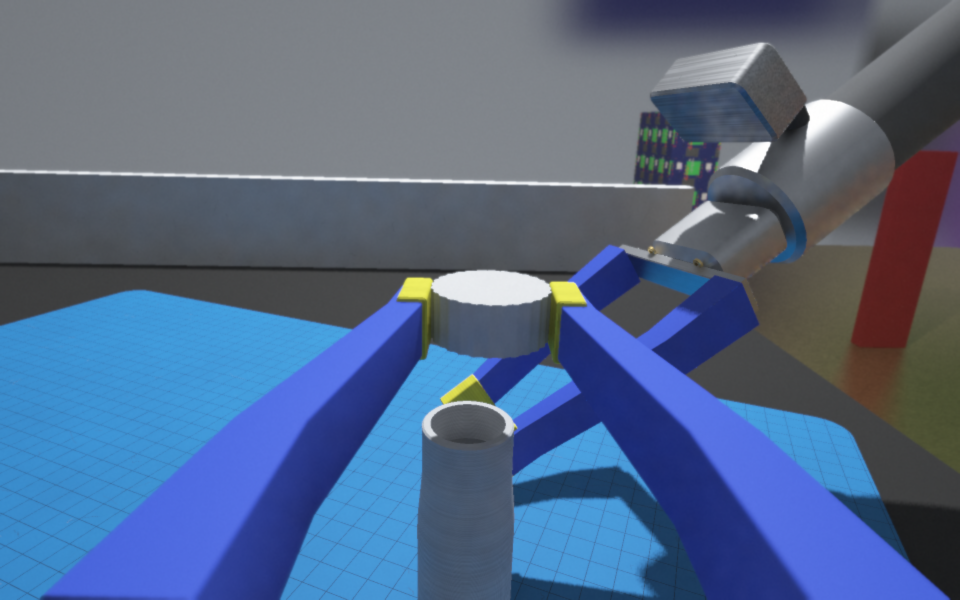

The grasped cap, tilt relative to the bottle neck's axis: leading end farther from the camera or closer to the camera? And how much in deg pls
0.0°
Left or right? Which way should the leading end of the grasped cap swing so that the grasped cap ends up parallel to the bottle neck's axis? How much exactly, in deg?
0.0°
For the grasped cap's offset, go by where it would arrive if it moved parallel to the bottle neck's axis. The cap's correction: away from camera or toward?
Away from the camera.
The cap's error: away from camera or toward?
Toward the camera.
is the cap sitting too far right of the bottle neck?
yes
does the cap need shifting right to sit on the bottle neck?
no
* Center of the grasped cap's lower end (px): [489, 334]
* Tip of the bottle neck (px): [468, 422]
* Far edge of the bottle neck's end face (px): [469, 401]
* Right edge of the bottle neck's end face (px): [512, 423]
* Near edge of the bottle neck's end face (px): [466, 447]
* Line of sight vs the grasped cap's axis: 68.4°
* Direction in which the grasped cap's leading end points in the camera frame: [-0.03, 0.96, 0.29]
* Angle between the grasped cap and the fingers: 90.0°
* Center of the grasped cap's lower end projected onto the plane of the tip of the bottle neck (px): [486, 428]
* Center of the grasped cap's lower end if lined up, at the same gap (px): [470, 330]
